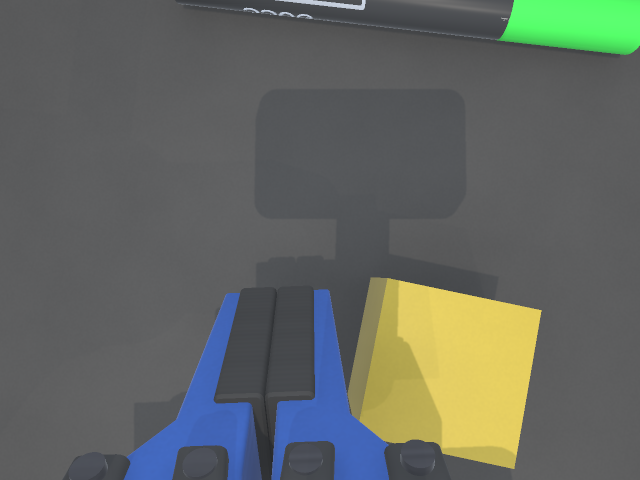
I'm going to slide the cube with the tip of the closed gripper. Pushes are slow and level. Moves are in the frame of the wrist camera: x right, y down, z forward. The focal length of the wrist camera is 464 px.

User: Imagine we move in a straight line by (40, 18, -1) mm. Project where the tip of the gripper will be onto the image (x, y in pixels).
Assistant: (448, 407)

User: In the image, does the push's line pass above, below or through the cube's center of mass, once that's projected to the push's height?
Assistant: Below it

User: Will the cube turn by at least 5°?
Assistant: Yes

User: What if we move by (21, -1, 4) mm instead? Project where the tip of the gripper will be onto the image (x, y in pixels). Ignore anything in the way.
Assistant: (365, 324)

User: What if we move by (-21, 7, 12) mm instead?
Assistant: (203, 350)

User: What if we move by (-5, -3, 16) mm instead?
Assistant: (266, 306)

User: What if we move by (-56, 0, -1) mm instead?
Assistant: (43, 331)
